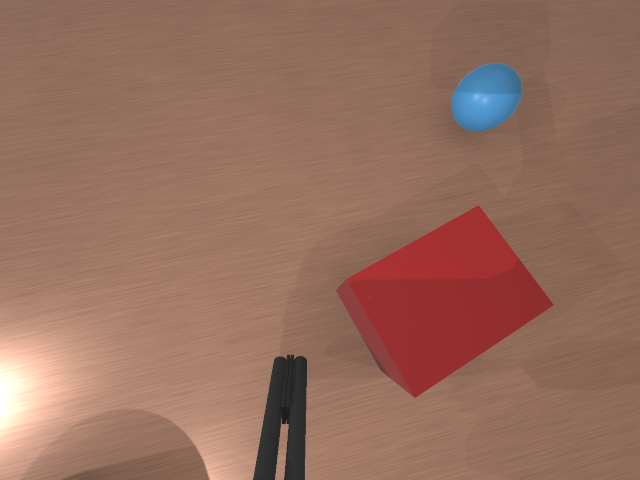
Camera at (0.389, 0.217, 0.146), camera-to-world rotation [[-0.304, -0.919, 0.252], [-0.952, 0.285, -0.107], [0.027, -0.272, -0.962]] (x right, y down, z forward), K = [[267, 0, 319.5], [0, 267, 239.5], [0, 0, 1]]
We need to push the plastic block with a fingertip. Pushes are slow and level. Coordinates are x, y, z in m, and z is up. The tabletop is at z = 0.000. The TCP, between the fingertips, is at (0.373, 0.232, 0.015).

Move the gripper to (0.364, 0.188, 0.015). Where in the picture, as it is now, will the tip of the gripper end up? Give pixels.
(387, 350)

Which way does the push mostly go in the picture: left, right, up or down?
right

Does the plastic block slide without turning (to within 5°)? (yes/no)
no

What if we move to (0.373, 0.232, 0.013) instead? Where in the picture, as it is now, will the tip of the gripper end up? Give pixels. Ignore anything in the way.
(291, 361)

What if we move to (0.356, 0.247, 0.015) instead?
(268, 413)

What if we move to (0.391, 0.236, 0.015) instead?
(272, 323)

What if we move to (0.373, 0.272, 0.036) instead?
(180, 409)
